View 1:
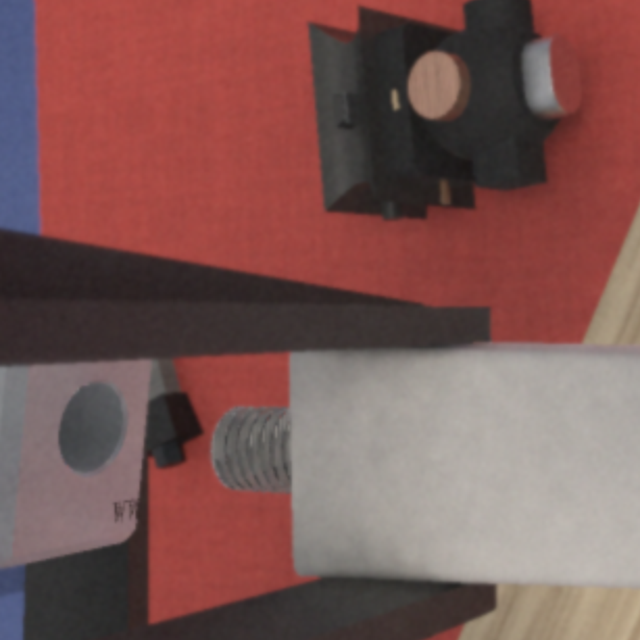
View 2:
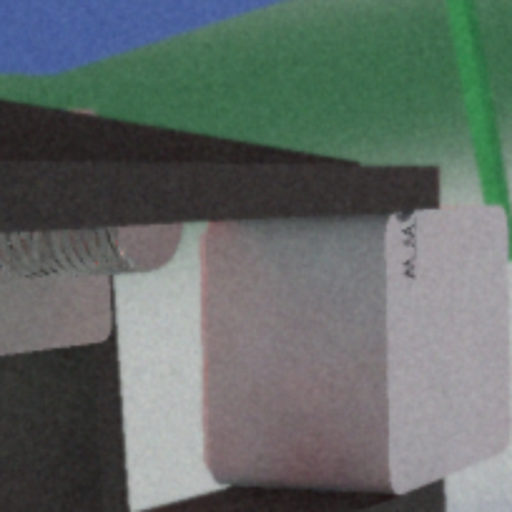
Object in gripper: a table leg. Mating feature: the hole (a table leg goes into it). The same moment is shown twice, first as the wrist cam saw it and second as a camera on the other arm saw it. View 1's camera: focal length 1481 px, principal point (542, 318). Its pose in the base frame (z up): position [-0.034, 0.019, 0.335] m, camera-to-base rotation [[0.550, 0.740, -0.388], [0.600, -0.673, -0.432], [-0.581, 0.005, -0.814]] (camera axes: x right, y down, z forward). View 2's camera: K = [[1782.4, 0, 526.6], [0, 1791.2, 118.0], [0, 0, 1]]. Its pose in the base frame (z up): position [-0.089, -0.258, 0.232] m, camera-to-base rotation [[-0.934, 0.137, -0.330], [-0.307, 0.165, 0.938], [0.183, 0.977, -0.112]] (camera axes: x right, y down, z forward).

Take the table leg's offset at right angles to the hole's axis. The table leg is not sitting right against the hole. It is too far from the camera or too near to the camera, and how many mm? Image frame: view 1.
Too far from the camera, by 10 mm.
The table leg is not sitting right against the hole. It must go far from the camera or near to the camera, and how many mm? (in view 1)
Near to the camera, by 10 mm.
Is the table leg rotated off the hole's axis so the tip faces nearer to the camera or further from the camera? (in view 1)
further
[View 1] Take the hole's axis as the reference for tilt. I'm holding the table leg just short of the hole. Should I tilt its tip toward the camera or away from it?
Toward the camera.
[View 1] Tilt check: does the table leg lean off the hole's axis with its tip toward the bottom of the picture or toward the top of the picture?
down
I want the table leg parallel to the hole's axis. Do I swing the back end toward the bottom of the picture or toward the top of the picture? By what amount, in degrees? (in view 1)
8° down
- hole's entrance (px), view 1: (94, 428)
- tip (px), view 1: (236, 448)
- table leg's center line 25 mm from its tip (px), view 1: (418, 453)
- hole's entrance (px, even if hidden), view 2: (278, 322)
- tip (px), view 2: (151, 220)
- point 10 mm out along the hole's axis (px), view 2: (185, 321)
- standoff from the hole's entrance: 13 mm
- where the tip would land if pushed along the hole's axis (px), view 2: (270, 219)
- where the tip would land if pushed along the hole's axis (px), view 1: (149, 430)
